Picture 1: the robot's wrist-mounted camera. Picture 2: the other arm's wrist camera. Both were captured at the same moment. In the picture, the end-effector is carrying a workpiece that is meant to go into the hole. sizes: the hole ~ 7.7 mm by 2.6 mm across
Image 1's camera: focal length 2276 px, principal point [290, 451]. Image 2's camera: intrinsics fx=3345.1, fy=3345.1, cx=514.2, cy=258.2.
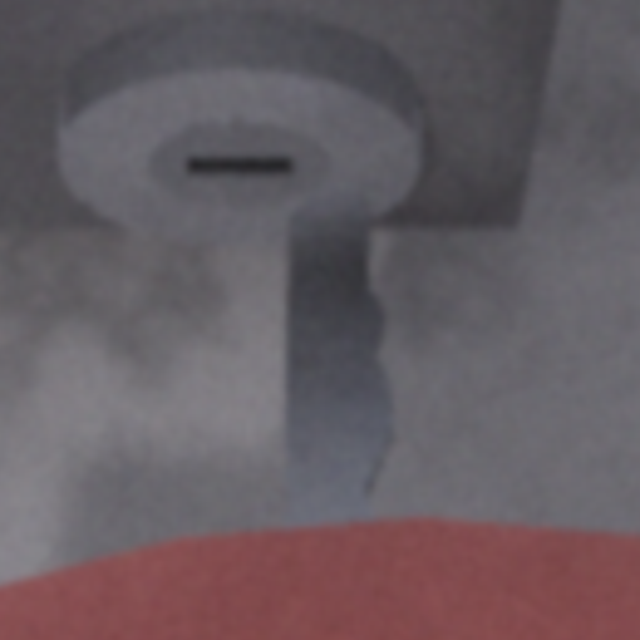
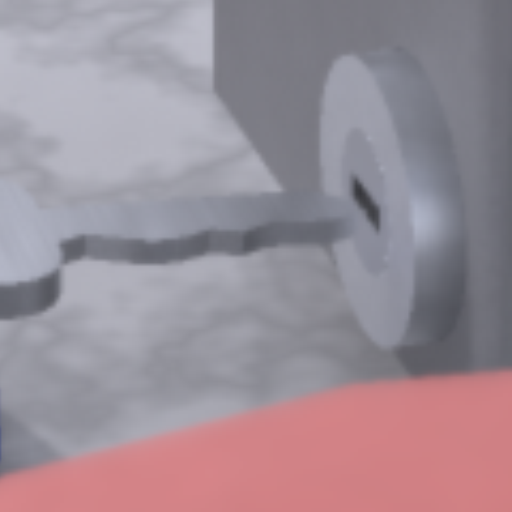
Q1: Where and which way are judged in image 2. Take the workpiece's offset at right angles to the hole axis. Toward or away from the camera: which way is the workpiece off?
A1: Toward the camera
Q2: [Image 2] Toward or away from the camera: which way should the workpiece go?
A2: Away from the camera
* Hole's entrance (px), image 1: [239, 164]
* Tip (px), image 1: [339, 190]
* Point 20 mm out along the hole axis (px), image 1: [236, 418]
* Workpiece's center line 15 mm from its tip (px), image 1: [340, 376]
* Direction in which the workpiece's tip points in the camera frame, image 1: [0.00, -0.90, 0.44]
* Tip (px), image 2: [353, 217]
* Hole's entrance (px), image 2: [365, 201]
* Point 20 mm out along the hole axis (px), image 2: [148, 234]
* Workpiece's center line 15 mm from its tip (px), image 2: [186, 230]
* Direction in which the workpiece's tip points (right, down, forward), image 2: [0.93, -0.08, 0.36]
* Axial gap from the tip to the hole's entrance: 4 mm
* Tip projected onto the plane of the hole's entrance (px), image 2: [392, 212]
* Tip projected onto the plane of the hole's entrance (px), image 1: [338, 147]
